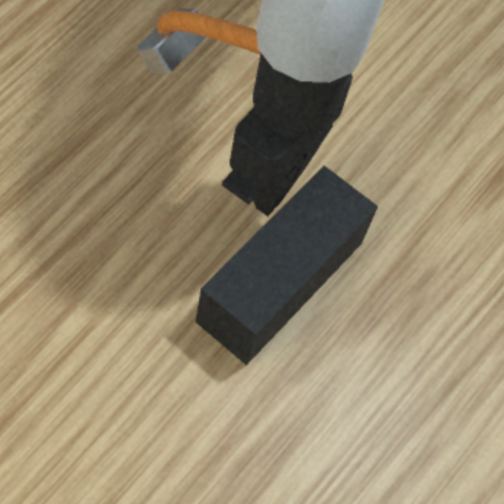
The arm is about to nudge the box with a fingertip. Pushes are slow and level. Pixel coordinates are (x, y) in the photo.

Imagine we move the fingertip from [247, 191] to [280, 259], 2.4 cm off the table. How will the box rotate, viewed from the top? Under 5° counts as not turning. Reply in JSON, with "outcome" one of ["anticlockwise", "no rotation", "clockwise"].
{"outcome": "no rotation"}

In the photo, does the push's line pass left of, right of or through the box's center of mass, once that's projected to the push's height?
Through it

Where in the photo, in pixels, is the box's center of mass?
[285, 265]

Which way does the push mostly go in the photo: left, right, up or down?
down
